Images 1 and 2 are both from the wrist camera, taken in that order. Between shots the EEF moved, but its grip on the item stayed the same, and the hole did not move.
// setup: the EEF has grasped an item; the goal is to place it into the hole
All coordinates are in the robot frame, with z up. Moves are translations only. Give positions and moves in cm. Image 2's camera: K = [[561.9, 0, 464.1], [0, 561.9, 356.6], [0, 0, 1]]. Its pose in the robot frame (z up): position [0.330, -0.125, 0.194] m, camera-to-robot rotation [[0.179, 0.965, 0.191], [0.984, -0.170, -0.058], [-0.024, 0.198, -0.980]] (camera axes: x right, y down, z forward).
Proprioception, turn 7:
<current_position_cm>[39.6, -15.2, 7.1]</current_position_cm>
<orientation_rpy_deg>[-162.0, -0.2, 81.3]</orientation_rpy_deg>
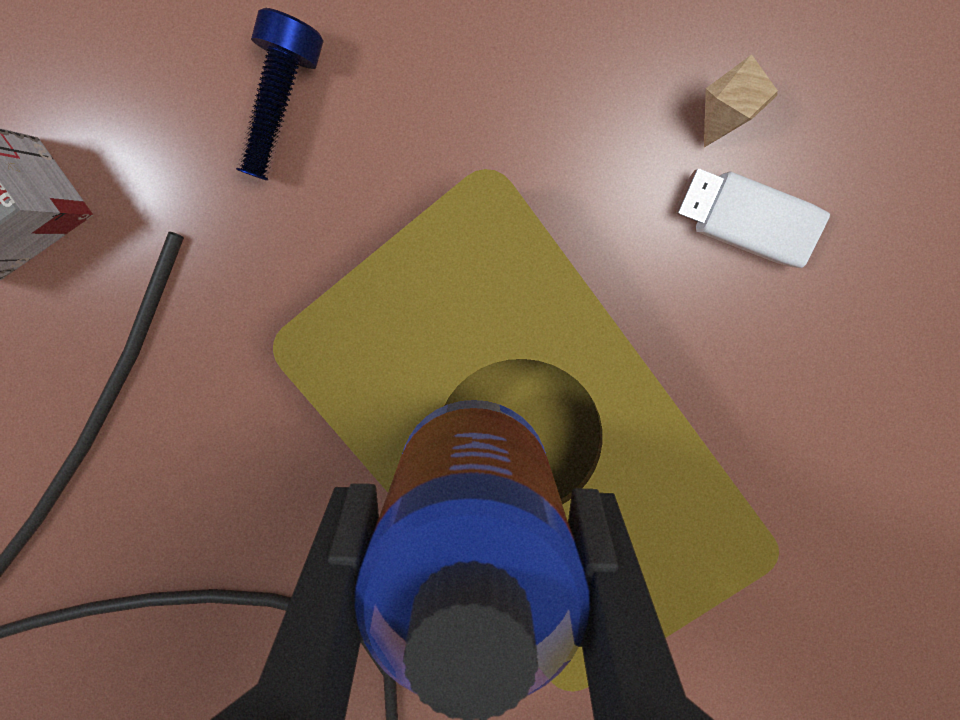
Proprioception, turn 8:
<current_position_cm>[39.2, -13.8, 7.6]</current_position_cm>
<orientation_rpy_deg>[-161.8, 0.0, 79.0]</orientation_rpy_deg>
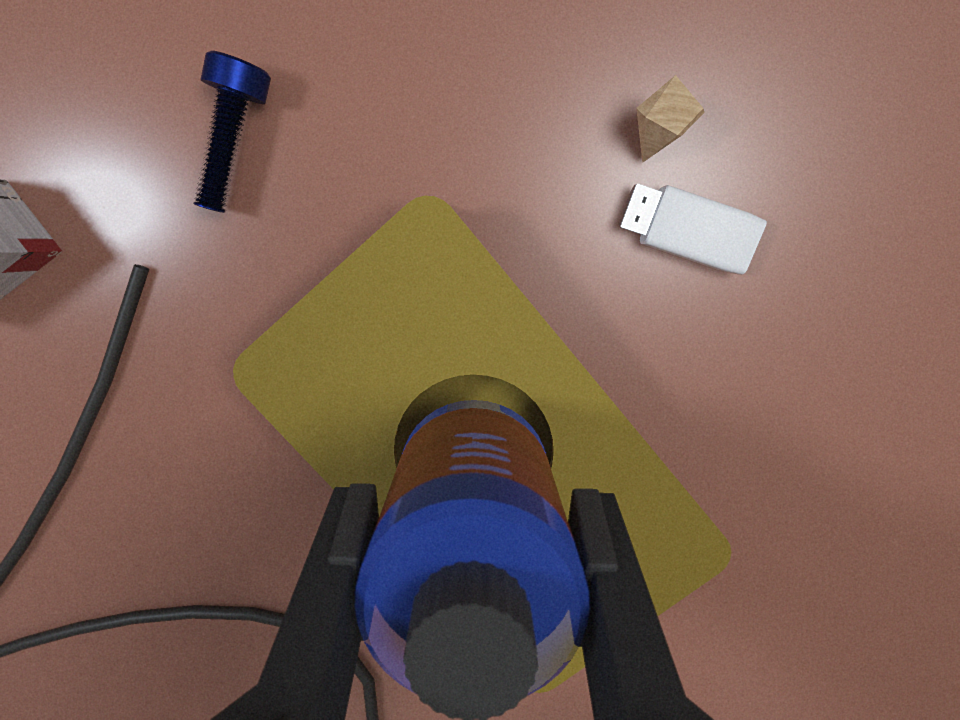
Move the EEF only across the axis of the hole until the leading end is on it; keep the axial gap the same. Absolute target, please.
[39.1, -13.8, 7.6]
